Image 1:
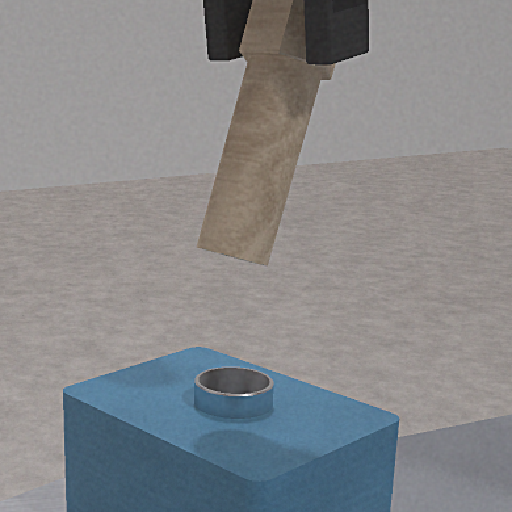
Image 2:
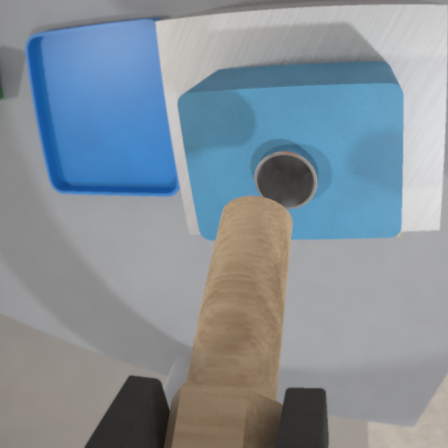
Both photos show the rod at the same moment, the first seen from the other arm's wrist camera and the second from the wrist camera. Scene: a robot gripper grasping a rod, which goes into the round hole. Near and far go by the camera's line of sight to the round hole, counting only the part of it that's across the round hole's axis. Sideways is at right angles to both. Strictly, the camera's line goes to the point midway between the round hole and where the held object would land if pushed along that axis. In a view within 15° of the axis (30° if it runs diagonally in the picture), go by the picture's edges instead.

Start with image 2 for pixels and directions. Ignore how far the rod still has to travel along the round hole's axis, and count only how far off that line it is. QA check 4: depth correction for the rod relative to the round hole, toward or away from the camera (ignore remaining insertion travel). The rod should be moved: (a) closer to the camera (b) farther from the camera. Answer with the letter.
b

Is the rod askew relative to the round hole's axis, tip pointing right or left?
left

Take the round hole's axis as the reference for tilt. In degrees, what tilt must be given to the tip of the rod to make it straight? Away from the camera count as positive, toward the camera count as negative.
+18.9°

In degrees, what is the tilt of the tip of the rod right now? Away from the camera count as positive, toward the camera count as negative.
-18.9°
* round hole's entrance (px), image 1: [234, 380]
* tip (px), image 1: [231, 256]
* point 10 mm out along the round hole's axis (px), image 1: [235, 350]
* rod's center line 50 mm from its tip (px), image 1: [279, 88]
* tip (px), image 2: [256, 220]
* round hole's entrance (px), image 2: [285, 181]
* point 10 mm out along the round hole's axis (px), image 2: [281, 193]
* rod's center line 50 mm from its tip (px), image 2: [233, 378]
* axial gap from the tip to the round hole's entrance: 42 mm
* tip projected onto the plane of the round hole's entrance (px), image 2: [276, 167]
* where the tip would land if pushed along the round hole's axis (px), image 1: [227, 387]

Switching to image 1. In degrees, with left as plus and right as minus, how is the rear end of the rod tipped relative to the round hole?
-13.7°

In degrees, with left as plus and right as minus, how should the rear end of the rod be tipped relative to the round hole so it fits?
+13.7°
